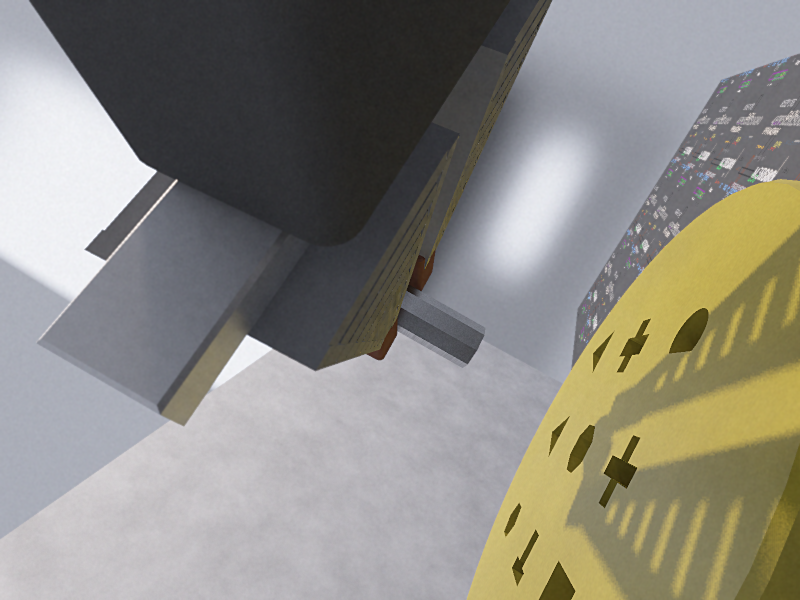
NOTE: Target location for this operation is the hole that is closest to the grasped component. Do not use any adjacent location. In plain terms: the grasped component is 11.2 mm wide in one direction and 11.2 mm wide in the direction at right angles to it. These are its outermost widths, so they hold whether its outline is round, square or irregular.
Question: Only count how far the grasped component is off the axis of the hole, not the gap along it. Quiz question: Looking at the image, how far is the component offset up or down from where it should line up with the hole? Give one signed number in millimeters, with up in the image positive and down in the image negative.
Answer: +9.2 mm

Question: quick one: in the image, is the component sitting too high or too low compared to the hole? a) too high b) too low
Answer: a

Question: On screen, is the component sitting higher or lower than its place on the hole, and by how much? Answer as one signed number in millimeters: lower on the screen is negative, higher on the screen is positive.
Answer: +9.2 mm

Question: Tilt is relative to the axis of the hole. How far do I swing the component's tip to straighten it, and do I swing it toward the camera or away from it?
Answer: 10°, toward the camera

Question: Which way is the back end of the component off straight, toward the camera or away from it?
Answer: Toward the camera, by 10°.

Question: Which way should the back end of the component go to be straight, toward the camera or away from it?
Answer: Away from the camera, by 10°.
